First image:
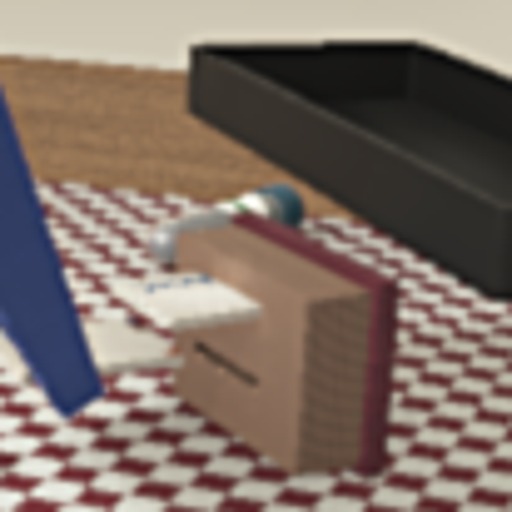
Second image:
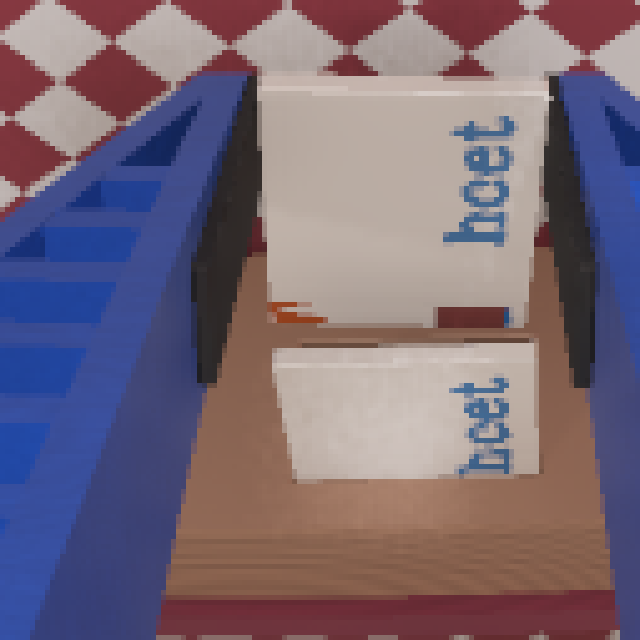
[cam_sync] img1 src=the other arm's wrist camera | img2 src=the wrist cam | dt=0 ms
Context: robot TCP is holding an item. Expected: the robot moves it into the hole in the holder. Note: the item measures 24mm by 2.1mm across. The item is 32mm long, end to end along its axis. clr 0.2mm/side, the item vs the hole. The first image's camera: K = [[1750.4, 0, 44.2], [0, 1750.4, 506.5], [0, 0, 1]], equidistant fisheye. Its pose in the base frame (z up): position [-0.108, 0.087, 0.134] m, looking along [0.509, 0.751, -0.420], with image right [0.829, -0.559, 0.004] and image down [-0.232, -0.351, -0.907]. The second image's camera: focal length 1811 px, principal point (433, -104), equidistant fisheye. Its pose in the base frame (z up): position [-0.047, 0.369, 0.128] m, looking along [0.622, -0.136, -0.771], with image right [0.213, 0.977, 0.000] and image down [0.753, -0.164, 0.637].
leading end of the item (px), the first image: (159, 340)
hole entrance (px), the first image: (224, 365)
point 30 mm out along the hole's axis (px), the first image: (88, 387)
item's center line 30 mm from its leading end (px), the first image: (10, 357)
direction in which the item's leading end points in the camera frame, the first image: [0.94, -0.14, 0.31]
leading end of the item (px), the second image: (397, 318)
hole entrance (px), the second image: (417, 348)
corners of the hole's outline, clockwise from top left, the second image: (301, 341), (534, 334), (535, 353), (300, 360)
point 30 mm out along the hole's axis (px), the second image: (398, 156)
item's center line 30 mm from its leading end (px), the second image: (403, 100)
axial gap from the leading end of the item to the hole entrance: 15 mm
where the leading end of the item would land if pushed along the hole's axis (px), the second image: (408, 409)
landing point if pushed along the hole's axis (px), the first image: (228, 329)
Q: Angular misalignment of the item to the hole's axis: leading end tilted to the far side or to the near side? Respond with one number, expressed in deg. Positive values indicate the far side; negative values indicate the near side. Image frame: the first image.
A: -4
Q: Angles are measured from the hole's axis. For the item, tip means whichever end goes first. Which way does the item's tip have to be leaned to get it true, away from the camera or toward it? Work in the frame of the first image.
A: Away
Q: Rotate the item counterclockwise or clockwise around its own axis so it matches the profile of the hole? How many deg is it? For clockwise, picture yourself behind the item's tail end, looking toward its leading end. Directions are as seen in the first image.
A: 0°
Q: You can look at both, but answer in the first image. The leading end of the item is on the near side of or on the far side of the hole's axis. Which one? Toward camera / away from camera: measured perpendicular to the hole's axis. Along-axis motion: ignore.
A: near side
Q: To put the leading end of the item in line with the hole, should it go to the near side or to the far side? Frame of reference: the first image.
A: far side
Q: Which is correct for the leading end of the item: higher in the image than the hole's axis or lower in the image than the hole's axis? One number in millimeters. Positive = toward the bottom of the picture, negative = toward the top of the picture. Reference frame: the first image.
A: -7
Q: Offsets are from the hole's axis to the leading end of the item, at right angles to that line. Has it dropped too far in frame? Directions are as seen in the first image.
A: No
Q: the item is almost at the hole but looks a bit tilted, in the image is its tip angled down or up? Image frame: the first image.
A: its tip is angled down.
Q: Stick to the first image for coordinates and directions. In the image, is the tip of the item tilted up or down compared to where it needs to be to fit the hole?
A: down
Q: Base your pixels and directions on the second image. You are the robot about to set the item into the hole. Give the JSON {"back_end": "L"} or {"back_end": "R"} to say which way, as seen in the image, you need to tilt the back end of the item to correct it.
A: {"back_end": "L"}
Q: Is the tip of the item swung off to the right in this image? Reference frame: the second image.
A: No.
